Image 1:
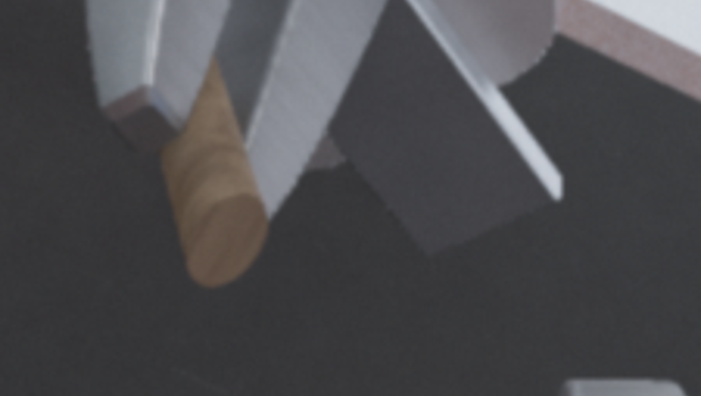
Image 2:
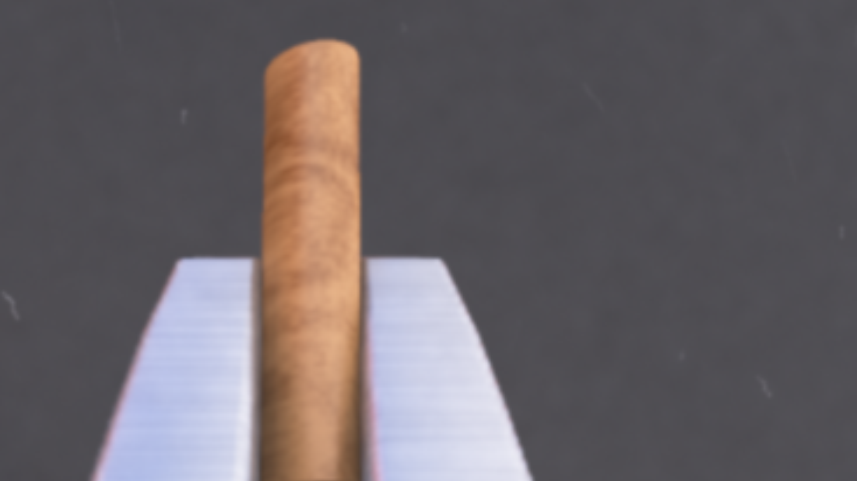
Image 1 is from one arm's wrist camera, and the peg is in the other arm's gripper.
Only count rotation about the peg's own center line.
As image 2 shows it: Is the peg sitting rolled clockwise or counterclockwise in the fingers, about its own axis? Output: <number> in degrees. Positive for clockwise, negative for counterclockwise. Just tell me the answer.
+25

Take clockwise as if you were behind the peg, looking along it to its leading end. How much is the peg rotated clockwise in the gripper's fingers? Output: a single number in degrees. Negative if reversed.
+25

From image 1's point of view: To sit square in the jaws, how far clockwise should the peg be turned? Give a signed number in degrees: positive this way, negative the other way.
+25
